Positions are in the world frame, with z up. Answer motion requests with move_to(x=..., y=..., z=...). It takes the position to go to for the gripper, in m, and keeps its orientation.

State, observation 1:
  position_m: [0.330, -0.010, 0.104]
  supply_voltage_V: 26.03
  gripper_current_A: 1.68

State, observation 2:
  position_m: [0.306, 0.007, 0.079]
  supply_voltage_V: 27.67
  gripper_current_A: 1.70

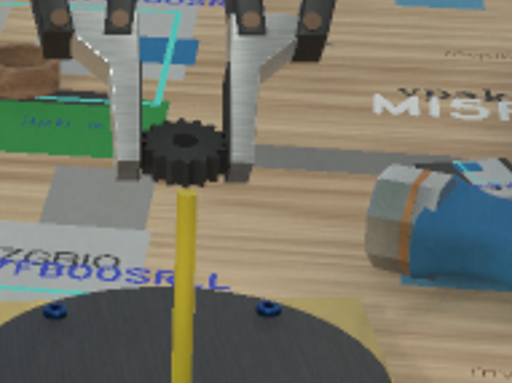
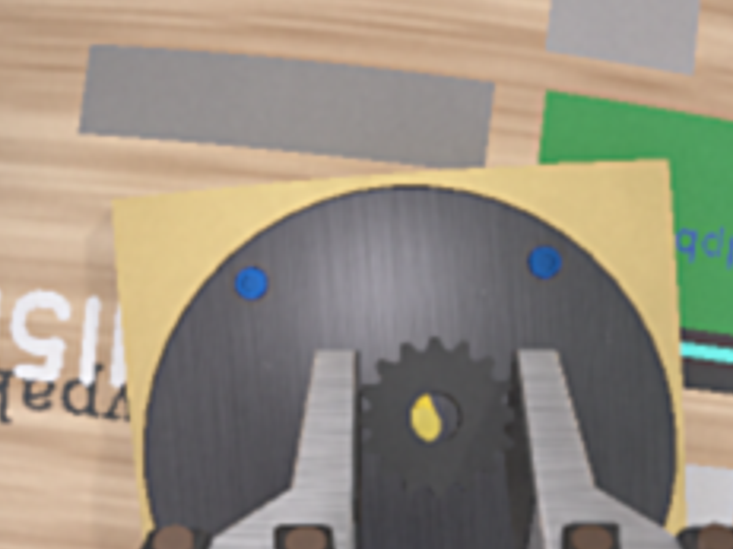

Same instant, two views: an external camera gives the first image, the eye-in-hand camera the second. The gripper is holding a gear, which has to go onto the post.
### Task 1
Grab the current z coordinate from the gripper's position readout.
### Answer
0.079

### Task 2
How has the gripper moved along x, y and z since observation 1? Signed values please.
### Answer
[-0.024, 0.017, -0.025]
